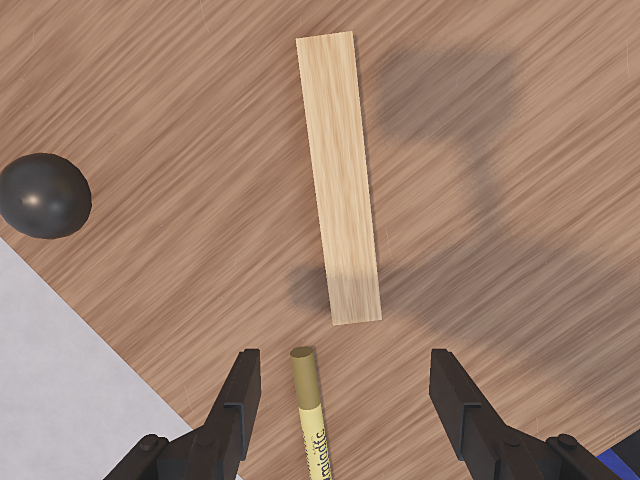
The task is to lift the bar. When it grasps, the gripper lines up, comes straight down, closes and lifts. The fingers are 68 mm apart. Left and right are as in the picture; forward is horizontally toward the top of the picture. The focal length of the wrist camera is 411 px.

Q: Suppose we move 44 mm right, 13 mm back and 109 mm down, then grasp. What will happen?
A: A finger hits the bar on the way in.

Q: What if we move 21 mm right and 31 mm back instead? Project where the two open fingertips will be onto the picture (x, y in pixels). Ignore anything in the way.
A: (312, 440) and (474, 440)

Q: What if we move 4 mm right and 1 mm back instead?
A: (271, 374) and (439, 373)
